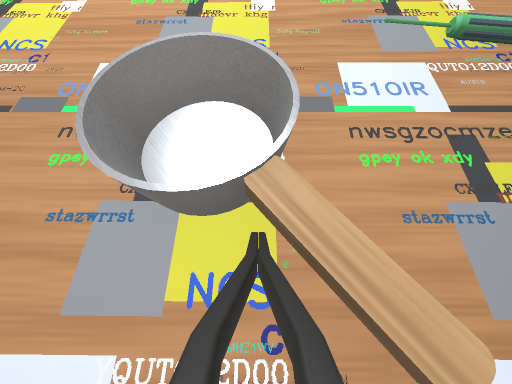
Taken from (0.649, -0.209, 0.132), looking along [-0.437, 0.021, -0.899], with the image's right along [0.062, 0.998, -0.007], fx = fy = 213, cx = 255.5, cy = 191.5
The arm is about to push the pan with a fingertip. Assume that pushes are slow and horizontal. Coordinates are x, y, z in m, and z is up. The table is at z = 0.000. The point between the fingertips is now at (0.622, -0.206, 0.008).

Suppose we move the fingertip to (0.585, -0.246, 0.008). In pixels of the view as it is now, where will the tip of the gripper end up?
(194, 189)

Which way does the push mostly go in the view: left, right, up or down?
left

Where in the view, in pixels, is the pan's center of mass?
(210, 140)

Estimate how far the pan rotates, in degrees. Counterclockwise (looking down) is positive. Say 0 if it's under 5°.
-20

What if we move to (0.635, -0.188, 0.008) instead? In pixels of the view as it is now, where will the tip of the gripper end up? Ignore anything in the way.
(293, 263)

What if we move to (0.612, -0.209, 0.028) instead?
(251, 214)
